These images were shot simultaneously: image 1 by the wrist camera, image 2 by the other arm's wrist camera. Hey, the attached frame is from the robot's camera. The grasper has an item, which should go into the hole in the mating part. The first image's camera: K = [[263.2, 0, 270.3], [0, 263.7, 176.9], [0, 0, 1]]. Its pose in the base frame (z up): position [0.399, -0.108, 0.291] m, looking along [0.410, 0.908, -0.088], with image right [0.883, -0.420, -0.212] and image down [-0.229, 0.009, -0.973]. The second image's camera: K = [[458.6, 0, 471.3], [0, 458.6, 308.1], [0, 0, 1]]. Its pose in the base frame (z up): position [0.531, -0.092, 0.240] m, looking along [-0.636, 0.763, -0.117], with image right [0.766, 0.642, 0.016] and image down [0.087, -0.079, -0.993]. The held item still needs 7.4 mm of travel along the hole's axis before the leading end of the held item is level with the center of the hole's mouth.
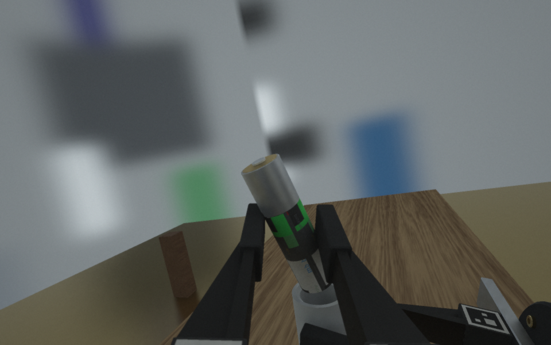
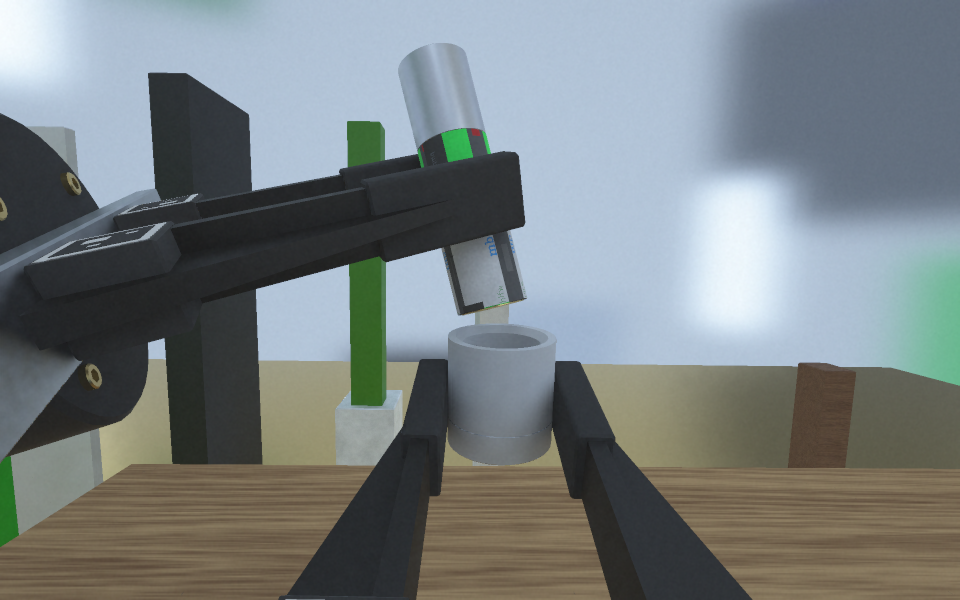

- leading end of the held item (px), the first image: (317, 279)
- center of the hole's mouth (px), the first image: (319, 290)
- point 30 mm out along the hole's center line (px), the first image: (312, 233)
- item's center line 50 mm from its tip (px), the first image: (274, 192)
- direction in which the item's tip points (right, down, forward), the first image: [0.43, 0.87, 0.25]
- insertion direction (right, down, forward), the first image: [0.14, 0.98, 0.13]
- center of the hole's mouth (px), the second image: (501, 335)
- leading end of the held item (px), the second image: (492, 308)
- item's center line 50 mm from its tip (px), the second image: (446, 120)
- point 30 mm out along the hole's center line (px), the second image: (504, 218)
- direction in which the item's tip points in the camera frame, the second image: [0.24, 0.97, -0.03]
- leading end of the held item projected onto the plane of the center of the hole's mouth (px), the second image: (492, 336)
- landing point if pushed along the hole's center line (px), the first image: (319, 293)
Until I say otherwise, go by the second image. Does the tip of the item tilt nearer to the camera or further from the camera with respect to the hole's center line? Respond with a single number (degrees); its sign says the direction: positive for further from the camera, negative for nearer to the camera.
-12
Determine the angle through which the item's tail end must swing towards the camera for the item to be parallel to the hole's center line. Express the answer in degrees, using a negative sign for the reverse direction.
12
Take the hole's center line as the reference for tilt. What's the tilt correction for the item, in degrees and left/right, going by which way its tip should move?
15° left
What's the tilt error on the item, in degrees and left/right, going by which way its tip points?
15° right
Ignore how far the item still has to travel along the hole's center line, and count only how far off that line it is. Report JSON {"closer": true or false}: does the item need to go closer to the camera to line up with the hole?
{"closer": false}
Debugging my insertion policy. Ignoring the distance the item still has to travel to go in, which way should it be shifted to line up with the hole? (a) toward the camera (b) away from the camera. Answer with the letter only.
b
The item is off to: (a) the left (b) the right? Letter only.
a
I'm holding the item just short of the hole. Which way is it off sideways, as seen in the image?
Left.
